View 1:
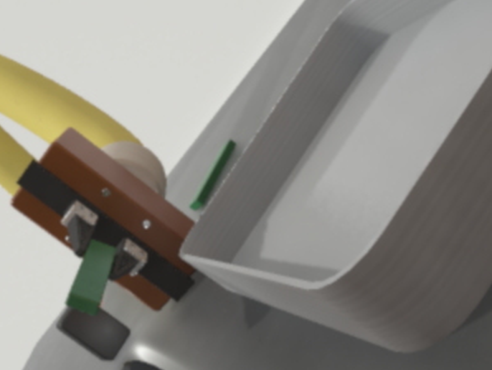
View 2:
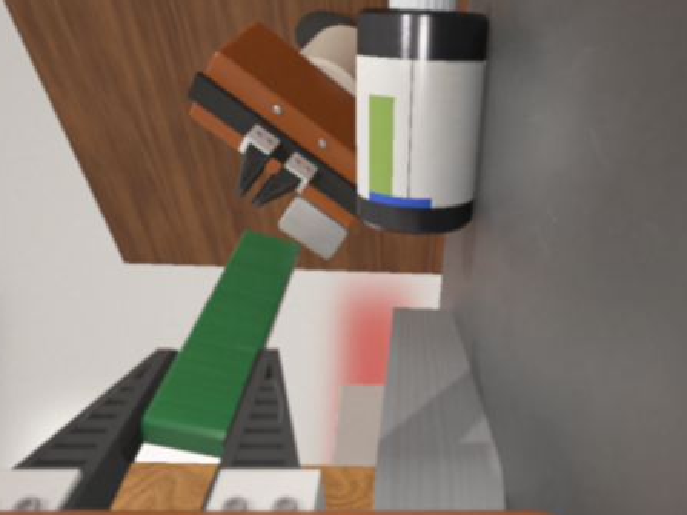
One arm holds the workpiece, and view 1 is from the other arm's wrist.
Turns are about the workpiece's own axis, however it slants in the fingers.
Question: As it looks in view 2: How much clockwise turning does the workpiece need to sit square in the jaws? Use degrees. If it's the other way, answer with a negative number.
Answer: -17

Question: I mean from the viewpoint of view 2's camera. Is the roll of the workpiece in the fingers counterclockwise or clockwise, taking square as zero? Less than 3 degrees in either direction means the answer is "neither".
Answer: clockwise

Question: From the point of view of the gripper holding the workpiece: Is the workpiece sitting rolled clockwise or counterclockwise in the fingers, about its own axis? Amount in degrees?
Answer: clockwise, 17 degrees

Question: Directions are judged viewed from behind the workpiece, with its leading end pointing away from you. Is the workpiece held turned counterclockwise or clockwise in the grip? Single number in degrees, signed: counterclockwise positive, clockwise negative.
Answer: -17
